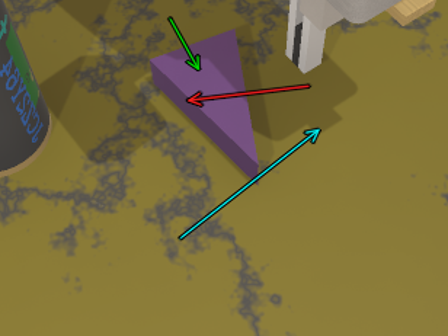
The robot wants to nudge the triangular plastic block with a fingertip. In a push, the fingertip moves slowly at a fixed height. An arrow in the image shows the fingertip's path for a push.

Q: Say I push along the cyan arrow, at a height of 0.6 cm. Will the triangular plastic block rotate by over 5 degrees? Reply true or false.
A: true
